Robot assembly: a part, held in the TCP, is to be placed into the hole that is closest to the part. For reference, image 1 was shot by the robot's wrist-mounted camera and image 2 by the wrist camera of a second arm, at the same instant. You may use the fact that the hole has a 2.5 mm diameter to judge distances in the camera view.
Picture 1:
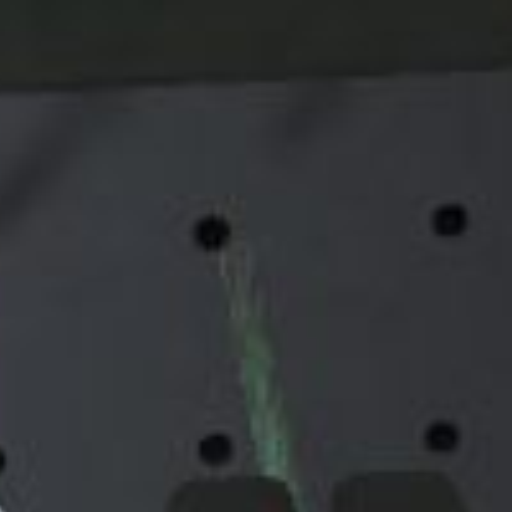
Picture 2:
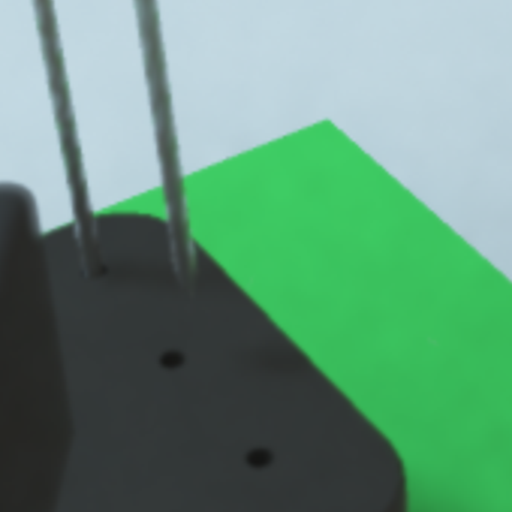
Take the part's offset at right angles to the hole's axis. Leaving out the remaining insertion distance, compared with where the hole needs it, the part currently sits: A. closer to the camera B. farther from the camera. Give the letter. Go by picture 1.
A
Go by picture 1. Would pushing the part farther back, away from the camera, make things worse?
No
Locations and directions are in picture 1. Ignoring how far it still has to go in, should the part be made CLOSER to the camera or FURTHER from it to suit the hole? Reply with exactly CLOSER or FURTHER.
FURTHER
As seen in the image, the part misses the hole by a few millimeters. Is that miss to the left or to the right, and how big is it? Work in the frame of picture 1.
To the right, 1 mm
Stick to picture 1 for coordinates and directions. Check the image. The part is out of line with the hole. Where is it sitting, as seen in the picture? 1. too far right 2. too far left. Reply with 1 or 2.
1
